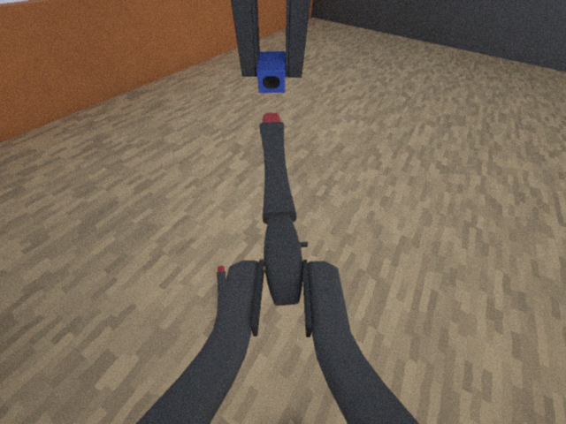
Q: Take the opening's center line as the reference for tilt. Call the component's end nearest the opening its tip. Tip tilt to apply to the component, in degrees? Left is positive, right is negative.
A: -5°
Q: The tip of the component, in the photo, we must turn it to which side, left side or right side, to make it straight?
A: right
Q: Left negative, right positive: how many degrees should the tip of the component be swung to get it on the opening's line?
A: 5°
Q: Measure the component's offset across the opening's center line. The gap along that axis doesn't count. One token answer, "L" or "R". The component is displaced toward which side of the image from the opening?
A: R
